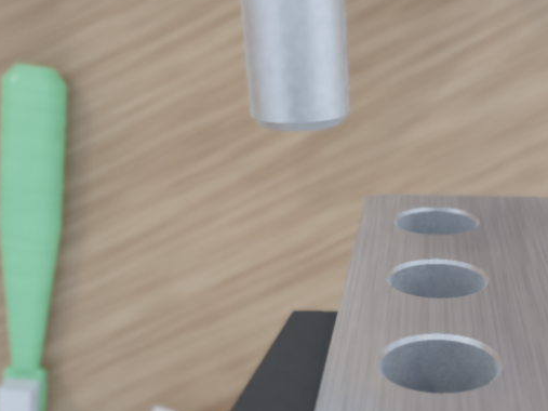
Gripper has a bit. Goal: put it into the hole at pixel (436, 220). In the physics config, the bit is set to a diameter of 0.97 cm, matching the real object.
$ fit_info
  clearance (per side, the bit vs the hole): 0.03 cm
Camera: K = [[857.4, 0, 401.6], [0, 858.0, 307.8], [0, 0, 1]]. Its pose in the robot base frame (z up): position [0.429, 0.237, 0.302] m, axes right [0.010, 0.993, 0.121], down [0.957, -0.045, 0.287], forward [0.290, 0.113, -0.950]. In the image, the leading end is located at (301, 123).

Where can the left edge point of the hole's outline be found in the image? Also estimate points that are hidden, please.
(396, 220)
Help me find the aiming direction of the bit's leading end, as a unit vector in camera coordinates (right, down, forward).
[0.02, 0.92, 0.39]
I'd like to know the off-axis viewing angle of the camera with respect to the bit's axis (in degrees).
79
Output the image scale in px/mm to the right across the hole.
7.8
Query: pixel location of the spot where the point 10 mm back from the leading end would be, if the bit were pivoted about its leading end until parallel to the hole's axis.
(296, 17)
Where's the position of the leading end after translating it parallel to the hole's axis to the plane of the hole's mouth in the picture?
(307, 277)
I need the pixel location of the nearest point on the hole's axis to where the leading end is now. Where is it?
(439, 88)
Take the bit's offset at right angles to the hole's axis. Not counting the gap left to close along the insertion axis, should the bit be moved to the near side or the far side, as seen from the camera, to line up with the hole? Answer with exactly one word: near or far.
far
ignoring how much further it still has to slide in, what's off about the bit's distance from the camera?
it's too close
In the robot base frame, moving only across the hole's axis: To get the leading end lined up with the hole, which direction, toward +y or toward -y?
+y
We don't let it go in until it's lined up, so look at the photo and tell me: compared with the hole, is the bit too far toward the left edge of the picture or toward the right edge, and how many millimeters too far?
Toward the left edge, 15.0 mm
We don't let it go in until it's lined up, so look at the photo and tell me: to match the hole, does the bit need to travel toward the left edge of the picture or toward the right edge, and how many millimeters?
Toward the right edge, 15.0 mm
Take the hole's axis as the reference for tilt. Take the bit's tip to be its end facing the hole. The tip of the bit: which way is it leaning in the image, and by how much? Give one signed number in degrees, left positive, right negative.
-2°
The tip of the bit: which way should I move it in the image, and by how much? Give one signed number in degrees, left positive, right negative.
2°
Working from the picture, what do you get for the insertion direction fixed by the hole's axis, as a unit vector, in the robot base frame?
[0.99, 0.00, -0.13]
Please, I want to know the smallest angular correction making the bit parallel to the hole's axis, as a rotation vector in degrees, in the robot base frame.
[0, 2, -1]
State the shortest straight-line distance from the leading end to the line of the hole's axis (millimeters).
24.2
